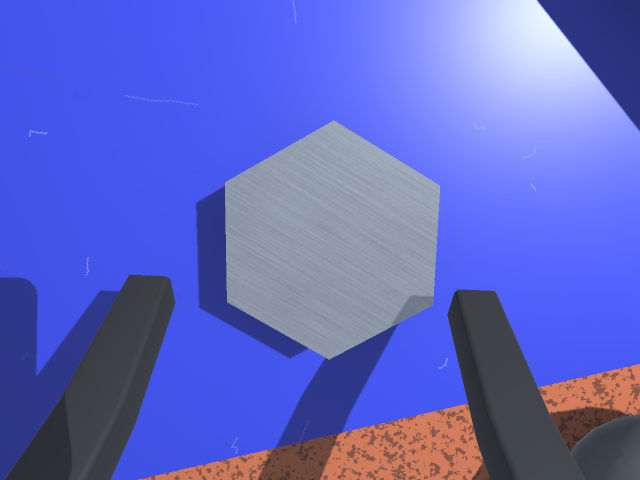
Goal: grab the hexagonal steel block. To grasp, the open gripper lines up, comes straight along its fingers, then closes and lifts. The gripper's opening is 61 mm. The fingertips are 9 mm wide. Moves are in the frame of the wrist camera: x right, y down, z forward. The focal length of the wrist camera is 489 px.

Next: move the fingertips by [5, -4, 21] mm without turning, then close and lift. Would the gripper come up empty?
No.

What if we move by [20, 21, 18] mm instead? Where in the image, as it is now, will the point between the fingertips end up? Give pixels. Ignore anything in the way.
[391, 371]

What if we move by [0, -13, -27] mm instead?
[309, 237]
